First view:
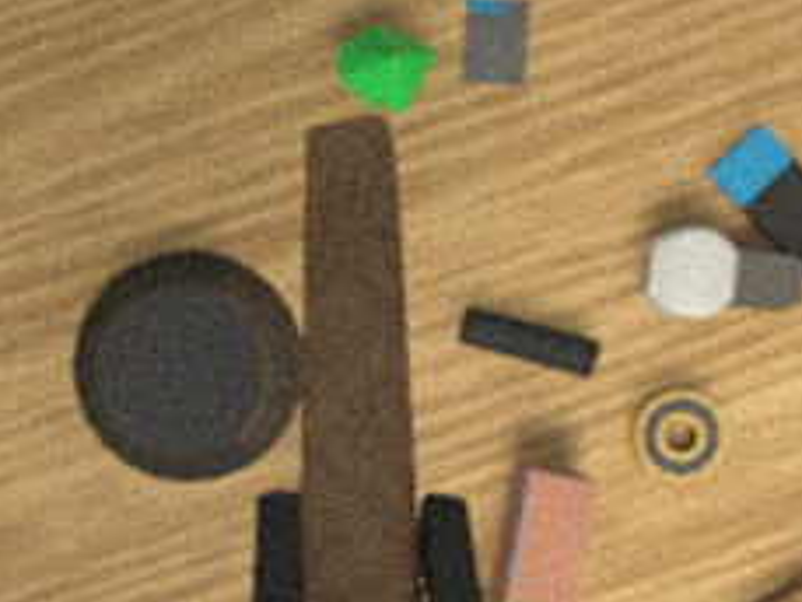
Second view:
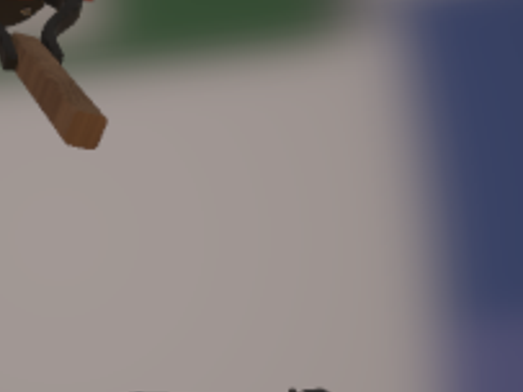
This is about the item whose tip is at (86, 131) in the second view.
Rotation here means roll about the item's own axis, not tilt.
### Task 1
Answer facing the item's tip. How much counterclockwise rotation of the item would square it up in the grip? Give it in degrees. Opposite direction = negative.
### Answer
13

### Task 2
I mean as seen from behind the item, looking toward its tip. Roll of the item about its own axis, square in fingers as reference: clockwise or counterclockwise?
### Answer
Counterclockwise

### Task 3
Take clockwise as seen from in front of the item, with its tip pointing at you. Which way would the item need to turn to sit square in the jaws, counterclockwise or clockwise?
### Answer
Counterclockwise

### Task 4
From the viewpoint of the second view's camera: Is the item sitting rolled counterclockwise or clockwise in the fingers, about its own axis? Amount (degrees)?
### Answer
Clockwise, 13°
